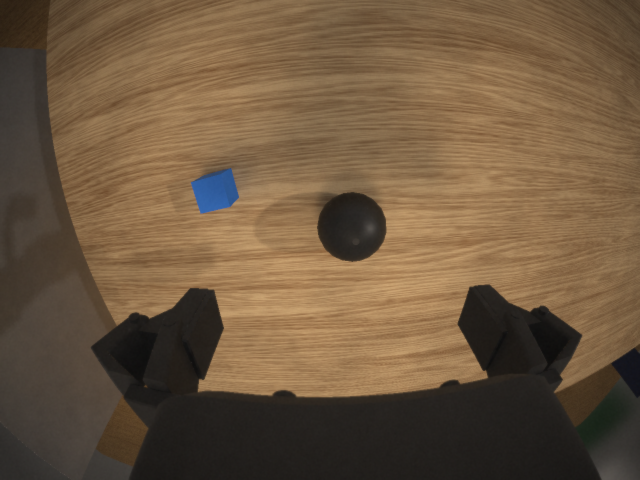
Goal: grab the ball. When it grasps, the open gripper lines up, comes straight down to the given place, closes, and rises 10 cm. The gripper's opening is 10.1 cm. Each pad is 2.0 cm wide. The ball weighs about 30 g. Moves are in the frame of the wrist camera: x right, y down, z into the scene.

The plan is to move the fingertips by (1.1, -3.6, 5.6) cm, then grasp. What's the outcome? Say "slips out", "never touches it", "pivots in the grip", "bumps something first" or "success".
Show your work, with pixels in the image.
Open fingertips: (270, 226) and (436, 226)
Their height above the table: 4.3 cm
Way in: clear.
The fingers overlap it by 0.3 cm from their tips.
They meet a corner or a slope.
That's too steep for friction to hold.
Answer: slips out

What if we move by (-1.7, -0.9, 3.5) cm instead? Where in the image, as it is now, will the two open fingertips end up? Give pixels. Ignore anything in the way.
(212, 276) and (404, 276)

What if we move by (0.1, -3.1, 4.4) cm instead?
(247, 234) and (428, 233)

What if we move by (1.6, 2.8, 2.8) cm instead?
(271, 349) and (458, 341)

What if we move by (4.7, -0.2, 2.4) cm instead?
(333, 294) and (511, 285)
